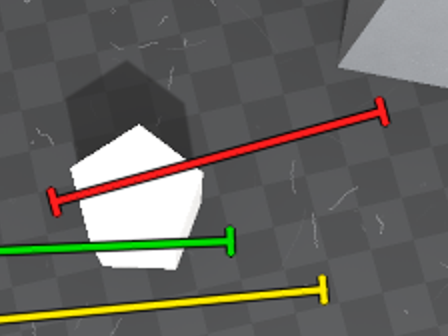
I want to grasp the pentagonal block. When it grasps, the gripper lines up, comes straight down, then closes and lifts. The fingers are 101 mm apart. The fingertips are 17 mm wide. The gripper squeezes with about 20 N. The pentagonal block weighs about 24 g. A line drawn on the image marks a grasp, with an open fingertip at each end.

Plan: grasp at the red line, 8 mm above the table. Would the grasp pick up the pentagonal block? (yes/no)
yes
